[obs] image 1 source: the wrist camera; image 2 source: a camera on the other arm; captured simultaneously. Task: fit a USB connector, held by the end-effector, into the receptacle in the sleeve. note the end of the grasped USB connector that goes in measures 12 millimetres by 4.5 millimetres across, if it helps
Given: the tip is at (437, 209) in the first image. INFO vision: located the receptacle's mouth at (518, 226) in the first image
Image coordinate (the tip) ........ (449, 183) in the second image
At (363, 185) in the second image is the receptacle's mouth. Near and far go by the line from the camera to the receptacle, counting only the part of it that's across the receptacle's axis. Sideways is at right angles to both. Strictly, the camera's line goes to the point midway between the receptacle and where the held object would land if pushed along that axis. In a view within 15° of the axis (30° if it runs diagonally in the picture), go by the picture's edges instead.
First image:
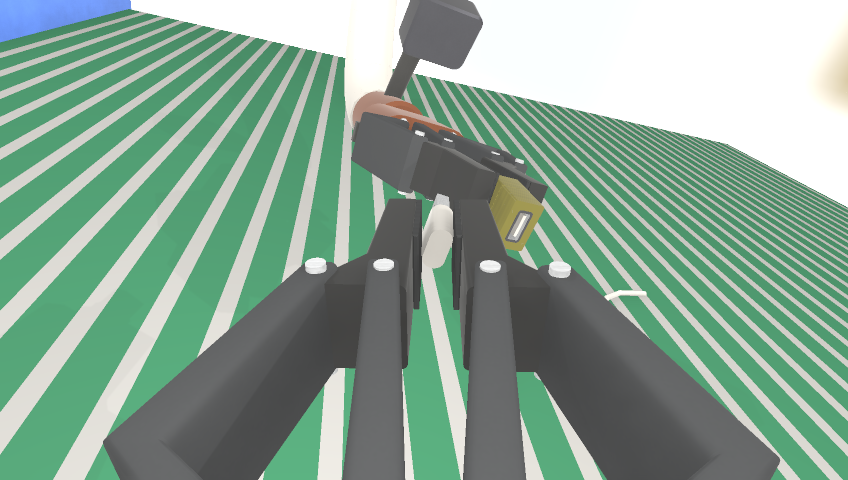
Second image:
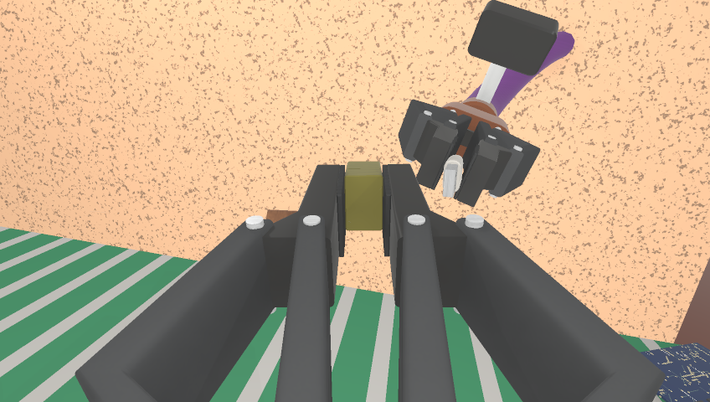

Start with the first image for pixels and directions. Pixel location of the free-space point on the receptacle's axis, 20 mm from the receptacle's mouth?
(542, 255)
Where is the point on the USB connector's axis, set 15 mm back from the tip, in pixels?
(437, 227)
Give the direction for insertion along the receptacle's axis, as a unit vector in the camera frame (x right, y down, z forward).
[-0.25, -0.54, 0.80]
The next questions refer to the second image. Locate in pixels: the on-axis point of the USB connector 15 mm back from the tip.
(452, 175)
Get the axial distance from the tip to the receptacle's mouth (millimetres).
1
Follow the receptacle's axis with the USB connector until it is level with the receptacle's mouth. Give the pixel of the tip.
(449, 184)
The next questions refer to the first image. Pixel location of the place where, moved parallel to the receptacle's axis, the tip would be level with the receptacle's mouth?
(437, 208)
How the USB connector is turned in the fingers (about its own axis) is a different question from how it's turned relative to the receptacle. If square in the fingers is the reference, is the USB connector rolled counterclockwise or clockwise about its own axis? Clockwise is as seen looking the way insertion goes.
clockwise
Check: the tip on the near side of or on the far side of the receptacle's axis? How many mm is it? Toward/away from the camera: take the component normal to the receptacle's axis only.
29 mm to the near side
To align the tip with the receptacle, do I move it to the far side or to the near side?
far side
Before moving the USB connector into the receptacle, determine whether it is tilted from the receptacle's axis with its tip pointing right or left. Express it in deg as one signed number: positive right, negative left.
10
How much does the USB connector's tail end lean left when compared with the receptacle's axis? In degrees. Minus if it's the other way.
10
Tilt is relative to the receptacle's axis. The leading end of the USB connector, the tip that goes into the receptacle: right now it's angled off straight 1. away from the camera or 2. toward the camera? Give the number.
1
